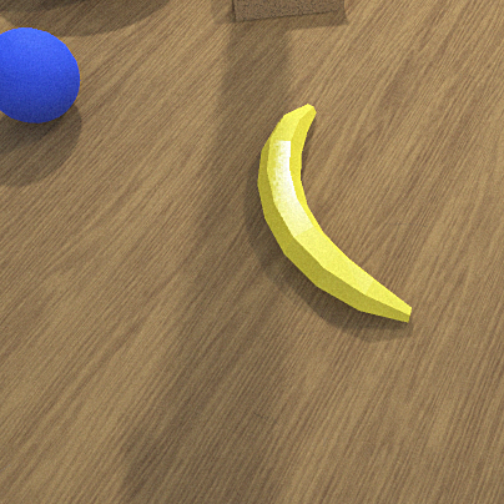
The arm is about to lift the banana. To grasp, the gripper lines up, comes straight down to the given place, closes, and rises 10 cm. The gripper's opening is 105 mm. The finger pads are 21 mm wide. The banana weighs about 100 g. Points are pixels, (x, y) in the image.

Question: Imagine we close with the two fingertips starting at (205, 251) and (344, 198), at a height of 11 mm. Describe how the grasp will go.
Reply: It's held firmly, and lifts cleanly.
